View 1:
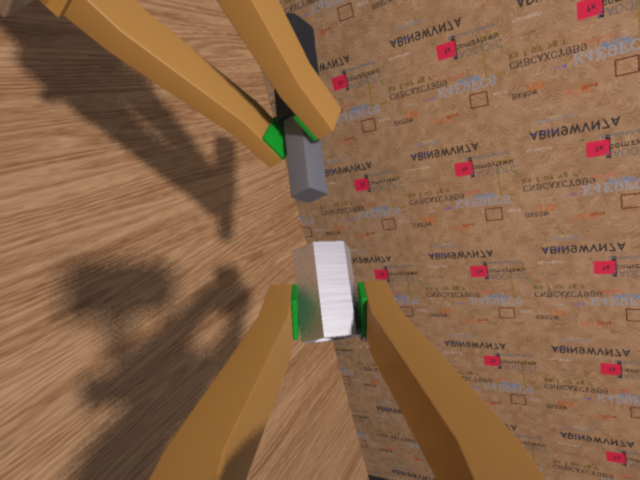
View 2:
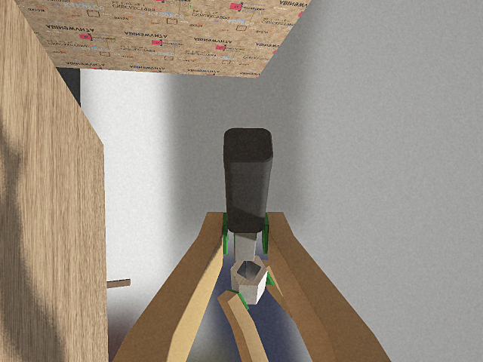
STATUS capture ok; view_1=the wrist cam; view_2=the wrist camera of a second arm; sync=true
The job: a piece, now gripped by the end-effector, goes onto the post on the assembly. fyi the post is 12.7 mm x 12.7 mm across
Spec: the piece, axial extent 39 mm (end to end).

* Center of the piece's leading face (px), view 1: [321, 249]
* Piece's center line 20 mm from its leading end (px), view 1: [326, 294]
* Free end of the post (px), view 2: [244, 251]
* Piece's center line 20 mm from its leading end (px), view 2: [248, 280]
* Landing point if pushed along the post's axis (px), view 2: [250, 252]
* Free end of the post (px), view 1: [309, 195]
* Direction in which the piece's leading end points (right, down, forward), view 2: [0.00, -0.63, -0.78]
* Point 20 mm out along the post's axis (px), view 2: [243, 264]

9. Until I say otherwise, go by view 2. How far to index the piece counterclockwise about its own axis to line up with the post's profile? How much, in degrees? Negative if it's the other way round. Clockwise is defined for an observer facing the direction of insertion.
-33

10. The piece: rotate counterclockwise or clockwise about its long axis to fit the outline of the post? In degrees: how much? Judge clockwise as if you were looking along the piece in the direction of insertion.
Clockwise, 33°

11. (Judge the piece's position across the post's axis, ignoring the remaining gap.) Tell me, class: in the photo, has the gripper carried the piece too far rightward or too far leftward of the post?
It has carried it too far rightward.

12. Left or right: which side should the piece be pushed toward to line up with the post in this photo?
left
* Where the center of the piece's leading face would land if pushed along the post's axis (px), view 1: [314, 192]
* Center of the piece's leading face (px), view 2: [248, 269]
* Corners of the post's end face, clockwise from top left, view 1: [290, 197], [309, 187], [328, 193], [309, 203]
